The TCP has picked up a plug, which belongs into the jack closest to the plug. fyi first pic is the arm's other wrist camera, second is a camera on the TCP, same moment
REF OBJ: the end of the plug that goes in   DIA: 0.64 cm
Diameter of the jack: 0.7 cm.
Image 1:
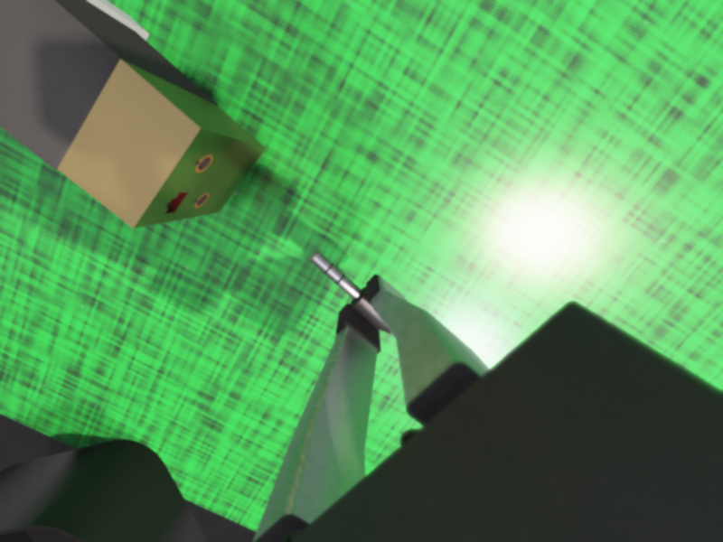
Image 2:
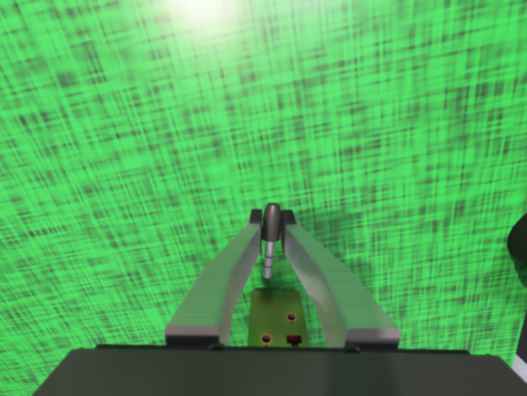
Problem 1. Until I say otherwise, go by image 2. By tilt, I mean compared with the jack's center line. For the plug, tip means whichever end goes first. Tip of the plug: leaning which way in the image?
Left
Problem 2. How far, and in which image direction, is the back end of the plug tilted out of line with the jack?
3° to the right
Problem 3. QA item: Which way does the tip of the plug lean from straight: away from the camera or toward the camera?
The tip leans 5° toward the camera.
